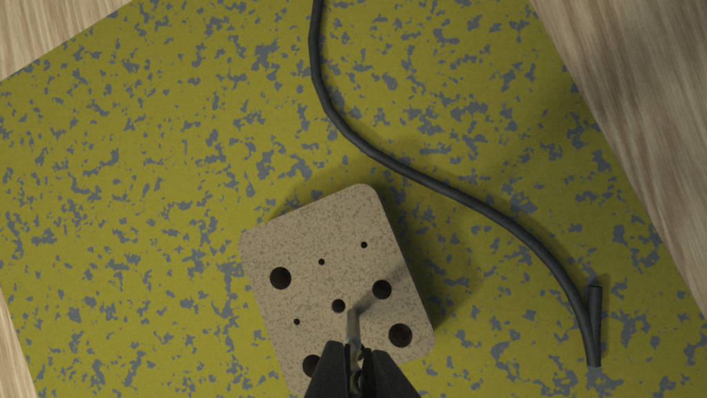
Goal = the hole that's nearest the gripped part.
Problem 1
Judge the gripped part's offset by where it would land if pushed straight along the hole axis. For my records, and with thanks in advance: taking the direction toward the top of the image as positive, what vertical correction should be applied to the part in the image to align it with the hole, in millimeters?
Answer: +3 mm
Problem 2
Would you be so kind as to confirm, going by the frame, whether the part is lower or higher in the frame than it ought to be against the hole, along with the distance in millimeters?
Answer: Lower, 3 mm
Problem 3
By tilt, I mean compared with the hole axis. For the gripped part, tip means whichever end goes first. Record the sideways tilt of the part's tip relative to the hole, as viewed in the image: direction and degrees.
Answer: Left, 9.7°
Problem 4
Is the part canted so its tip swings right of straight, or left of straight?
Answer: Left
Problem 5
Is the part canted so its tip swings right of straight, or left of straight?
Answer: Left
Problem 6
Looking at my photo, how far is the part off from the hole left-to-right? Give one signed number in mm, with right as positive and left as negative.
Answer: +7 mm
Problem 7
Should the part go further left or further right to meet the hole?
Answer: left
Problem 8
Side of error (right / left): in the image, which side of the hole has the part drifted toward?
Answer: Right
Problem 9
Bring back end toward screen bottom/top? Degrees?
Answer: Toward screen top, 2.2°
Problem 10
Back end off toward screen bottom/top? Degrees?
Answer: Toward screen bottom, 2.2°
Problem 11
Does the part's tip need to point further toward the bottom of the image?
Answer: Yes
